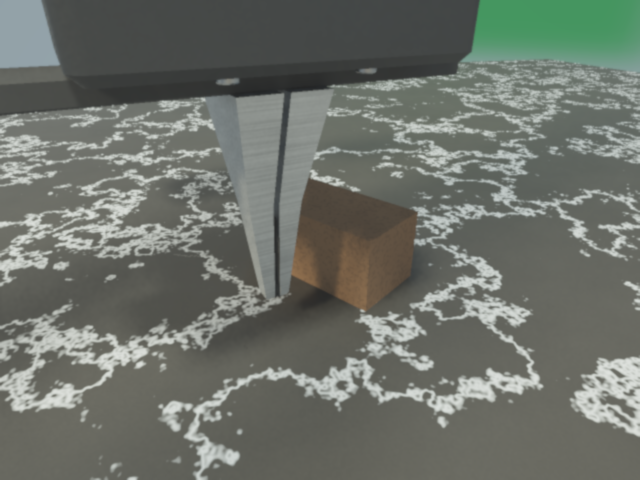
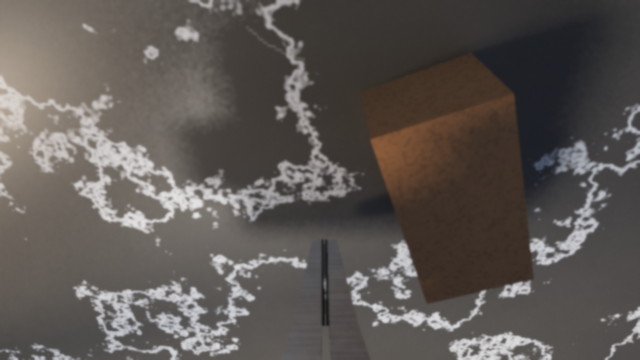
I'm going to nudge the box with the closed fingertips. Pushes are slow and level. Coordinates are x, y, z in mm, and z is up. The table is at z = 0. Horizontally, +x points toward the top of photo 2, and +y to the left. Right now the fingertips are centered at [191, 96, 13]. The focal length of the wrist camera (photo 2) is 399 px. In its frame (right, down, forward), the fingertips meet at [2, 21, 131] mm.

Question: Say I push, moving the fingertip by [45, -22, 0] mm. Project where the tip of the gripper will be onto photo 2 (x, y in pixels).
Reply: [409, 120]

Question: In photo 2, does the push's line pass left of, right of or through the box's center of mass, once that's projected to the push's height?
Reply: Left of it

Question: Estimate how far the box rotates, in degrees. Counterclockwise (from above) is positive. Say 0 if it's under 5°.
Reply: -24
